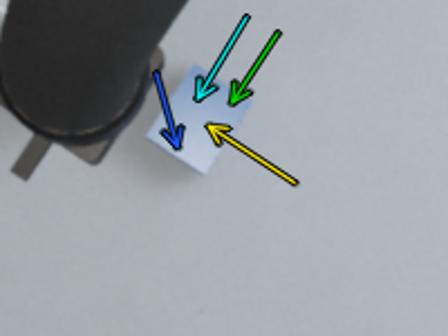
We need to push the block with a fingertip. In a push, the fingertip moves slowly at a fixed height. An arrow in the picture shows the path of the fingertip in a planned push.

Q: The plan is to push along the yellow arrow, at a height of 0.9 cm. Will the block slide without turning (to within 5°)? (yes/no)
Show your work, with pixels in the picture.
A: The push goes from (295, 183) to (209, 126).
In the picture, it goes mostly left.
The center of mass is at (199, 120).
The push's line passes through the center of mass.
Pushing left, through the center of mass, slides it with almost no turn.
Answer: yes
